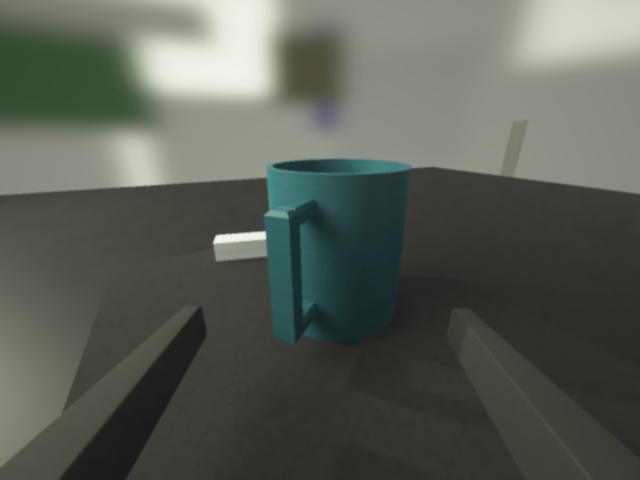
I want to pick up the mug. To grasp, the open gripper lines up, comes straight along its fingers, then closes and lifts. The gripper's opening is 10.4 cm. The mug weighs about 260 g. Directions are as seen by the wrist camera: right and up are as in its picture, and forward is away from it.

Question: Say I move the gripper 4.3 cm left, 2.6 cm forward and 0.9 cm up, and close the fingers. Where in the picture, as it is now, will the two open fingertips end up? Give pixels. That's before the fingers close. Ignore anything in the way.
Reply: (144, 288) and (341, 290)

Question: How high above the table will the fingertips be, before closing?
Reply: 4.0 cm

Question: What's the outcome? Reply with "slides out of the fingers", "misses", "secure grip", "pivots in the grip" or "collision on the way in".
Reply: secure grip

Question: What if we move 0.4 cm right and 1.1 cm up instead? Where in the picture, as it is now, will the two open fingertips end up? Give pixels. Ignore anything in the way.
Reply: (214, 294) and (459, 296)

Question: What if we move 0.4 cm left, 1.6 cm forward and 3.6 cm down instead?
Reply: (210, 383) and (424, 386)

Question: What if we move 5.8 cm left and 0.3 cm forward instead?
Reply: (76, 316) and (312, 319)
